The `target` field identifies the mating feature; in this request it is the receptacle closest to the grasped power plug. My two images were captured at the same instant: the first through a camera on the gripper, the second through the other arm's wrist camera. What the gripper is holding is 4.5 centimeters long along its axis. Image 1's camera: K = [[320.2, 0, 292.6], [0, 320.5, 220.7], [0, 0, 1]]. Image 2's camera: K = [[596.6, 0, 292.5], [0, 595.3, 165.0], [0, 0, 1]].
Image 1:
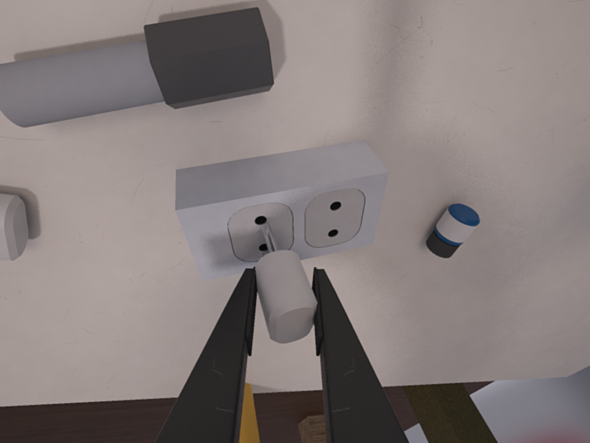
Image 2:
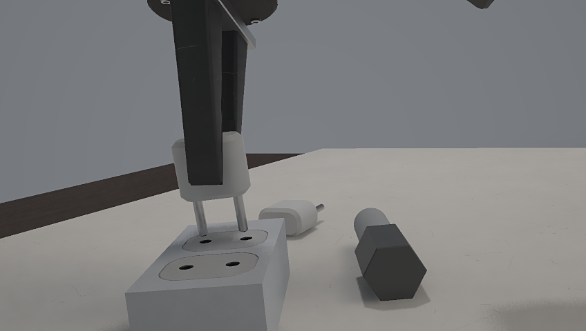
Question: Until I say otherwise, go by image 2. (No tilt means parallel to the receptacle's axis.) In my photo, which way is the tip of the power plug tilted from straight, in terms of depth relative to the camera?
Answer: Away from the camera

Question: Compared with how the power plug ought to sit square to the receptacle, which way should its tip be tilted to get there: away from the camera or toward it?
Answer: Toward it

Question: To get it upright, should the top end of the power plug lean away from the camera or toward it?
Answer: away

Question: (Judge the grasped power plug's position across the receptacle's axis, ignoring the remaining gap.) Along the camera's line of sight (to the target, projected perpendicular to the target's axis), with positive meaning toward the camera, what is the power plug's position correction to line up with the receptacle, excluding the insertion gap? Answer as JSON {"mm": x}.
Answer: {"mm": -0.9}

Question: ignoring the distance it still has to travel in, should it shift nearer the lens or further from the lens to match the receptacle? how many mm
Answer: further from the lens, 0.9 mm

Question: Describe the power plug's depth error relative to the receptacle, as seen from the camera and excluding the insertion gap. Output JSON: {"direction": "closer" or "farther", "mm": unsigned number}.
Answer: {"direction": "closer", "mm": 0.9}

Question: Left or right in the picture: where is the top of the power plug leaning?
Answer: Left

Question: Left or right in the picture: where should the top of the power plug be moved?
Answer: Right

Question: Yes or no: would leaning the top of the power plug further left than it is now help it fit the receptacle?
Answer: no
